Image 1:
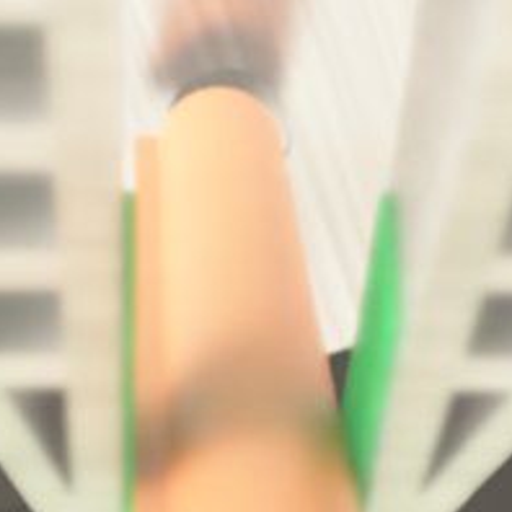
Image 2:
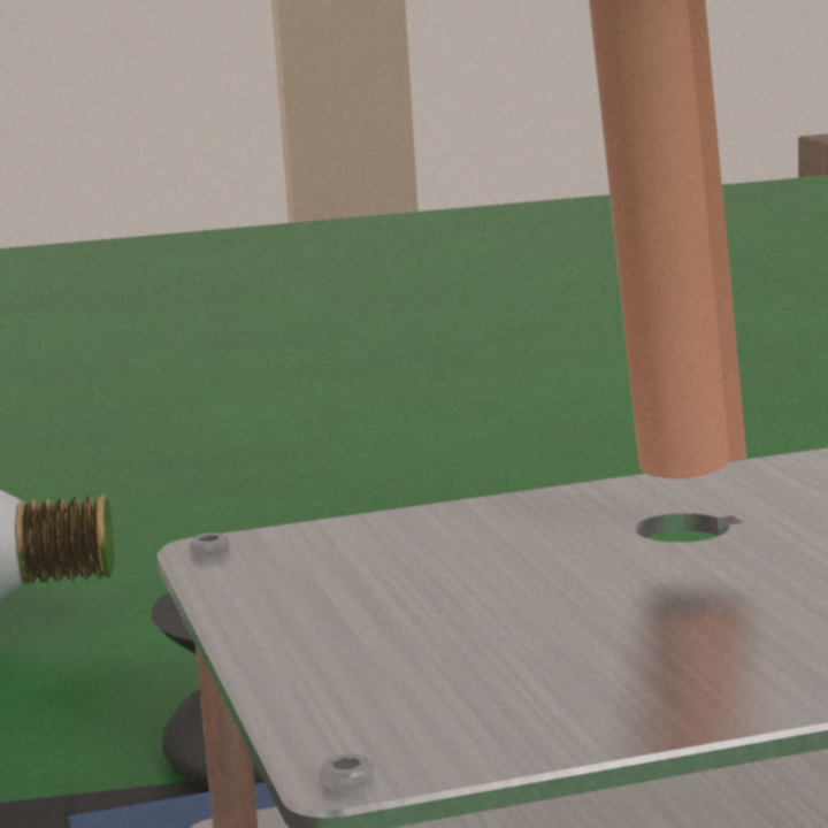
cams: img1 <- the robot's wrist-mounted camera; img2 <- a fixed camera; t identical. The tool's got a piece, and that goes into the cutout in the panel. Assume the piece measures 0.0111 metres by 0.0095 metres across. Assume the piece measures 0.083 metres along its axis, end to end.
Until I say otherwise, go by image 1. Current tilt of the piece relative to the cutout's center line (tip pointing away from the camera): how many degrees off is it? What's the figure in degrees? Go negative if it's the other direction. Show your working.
If it were straight, the piece would be seen about 22° from end-on
It's seen about 16° from end-on
Its rear end leans 22 - 16 = 6° towards the camera, so its tip points away from the camera
Final answer: 6
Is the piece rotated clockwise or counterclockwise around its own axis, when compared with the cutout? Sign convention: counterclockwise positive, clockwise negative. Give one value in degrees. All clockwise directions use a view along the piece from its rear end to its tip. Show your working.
Across its tip, its midline runs from (144, 152) to (292, 153)
Matched to the cutout, that would run from (149, 179) to (288, 126)
So it's rolled about 22° clockwise
Final answer: -22
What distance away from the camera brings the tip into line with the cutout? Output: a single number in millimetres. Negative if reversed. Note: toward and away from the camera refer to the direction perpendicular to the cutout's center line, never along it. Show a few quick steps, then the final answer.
Image 1: tip at (218, 153), cutout at (228, 132)
Image 2: tip at (685, 461), cutout at (681, 527)
Let g be the gap along the axis, d the offset away from image 1's camera, and s the offset to the right in image 1
s ≈ -0.6 mm
In image 1 it looks 1.5 mm out along the axis: 0.36 g + 0.93 d = 1.5
In image 2 it looks 6.9 mm out along the axis: 0.95 g + 0.31 d + 0.01 s = 6.9
Solving: g = 7.7 mm, d = -1.4 mm
Final answer: 1.4
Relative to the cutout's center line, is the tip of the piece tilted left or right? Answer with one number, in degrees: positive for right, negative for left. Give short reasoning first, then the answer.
Tip at (218, 153)
50 mm back along its center line: (249, 417)
If it were straight, that would be at (186, 493)
The difference has a component of 55.6 px right
At about 18.02 px/mm, that's 55.6 / 18.02 = 3.1 mm
Its rear end leans asin(3.1 / 50) = 4° that way, so its tip points left
Final answer: -4
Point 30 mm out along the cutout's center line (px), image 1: (213, 301)
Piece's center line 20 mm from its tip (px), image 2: (666, 277)
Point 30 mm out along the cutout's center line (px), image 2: (673, 247)
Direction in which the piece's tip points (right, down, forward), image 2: [0.14, 0.93, 0.33]
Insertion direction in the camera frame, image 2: [0.06, 0.97, 0.25]
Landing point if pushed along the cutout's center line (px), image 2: (687, 531)
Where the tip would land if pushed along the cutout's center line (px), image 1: (222, 115)
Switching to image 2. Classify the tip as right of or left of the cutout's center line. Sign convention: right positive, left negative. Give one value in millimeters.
0.5
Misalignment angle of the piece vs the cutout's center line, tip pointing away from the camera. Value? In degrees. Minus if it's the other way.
5
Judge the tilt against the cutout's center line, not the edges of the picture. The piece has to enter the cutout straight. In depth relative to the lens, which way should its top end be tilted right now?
Away from the lens
